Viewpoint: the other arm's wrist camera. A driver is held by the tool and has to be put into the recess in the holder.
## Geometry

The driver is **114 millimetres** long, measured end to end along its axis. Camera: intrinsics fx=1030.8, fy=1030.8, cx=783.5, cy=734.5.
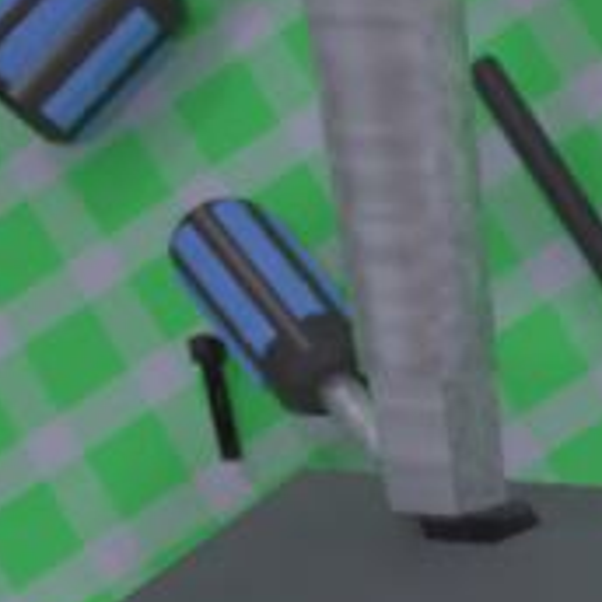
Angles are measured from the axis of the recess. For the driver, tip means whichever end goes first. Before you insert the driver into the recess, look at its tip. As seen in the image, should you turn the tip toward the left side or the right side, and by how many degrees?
The right side, 2 degrees
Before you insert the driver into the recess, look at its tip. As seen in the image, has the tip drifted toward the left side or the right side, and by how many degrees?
The left side, 2 degrees
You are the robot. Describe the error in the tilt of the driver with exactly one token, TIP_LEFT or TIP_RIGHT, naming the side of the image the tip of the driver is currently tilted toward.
TIP_LEFT
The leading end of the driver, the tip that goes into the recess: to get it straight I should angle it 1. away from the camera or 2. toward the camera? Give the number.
1
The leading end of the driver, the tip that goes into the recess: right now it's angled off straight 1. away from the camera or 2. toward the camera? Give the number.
2
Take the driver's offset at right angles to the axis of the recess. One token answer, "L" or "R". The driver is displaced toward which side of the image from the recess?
L
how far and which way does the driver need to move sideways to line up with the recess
2.2 mm right
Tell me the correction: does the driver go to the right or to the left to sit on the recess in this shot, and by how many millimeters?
To the right, 2.2 millimeters
